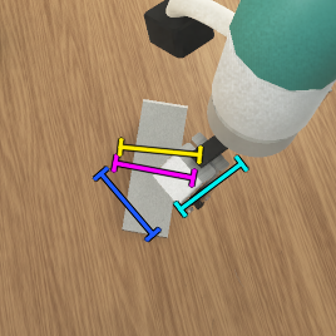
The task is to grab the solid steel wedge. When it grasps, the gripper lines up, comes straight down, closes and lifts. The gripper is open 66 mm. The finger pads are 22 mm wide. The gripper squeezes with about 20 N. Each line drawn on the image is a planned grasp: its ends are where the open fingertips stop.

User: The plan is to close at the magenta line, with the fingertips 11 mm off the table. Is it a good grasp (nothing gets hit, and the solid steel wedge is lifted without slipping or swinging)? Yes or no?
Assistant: Yes
